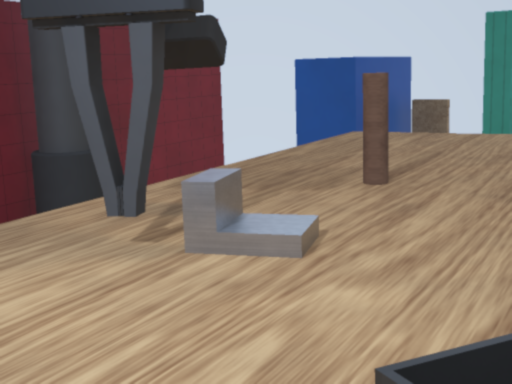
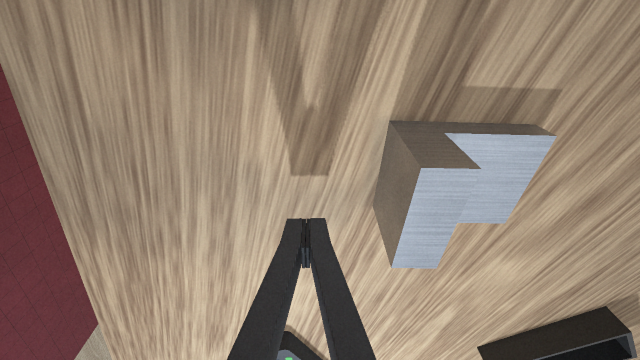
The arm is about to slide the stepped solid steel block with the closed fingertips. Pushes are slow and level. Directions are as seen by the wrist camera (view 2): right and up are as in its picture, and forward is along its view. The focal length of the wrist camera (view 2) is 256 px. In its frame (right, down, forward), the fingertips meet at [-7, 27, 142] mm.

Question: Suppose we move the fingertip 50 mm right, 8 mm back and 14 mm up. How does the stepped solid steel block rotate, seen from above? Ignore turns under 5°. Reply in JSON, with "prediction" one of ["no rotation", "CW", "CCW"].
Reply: {"prediction": "no rotation"}

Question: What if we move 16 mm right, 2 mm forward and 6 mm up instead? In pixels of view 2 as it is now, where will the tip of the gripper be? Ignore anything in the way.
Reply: [335, 218]

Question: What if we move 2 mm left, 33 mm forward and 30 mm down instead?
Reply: [306, 264]

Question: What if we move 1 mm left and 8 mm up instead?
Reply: [305, 214]
